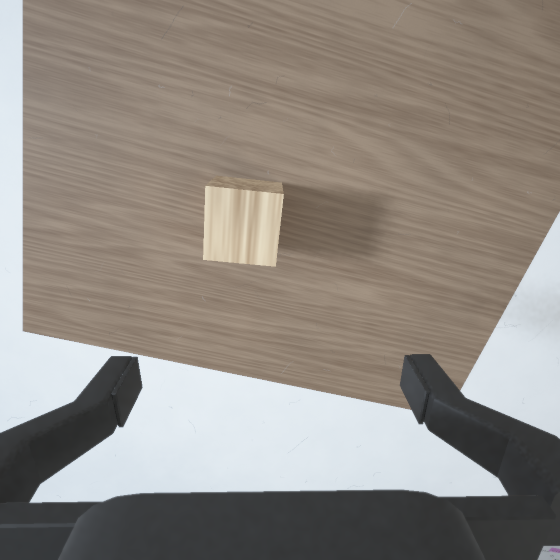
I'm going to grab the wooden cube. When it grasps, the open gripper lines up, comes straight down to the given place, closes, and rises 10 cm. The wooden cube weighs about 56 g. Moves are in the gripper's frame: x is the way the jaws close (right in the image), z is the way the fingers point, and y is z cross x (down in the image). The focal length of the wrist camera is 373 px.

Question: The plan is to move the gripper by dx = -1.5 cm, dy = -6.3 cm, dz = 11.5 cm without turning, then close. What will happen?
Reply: It slips out as the fingers close.

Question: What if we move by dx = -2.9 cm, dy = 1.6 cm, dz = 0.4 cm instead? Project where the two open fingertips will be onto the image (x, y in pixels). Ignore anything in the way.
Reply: [80, 398] and [326, 395]

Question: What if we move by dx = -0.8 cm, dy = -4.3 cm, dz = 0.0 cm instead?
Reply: [100, 272] and [395, 272]
